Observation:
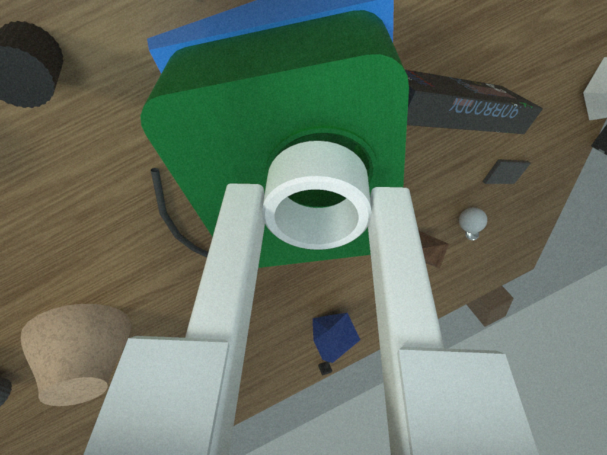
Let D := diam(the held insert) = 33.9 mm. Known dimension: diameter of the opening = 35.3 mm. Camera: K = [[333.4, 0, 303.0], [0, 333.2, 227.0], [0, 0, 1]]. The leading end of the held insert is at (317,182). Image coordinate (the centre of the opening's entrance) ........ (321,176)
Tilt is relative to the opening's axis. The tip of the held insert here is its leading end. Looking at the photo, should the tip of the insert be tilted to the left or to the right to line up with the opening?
To the left.
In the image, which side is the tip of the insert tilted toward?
Right
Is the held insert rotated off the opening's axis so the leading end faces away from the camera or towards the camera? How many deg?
0°
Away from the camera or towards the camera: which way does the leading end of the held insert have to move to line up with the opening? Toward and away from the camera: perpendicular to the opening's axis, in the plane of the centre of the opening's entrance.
away
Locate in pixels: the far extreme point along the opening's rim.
(323,208)
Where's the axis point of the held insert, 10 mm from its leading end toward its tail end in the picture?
(316,203)
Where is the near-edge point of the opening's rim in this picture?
(319,135)
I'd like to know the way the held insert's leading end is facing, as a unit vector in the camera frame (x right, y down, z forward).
[0.05, -0.77, 0.63]
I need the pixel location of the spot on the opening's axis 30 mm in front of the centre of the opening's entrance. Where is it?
(326,241)
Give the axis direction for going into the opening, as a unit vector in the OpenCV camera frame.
[-0.01, -0.77, 0.64]
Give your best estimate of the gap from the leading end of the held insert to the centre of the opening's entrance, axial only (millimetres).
7.7
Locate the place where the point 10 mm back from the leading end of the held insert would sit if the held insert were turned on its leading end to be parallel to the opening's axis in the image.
(318,203)
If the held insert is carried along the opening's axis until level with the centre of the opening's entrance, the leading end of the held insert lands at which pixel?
(316,167)
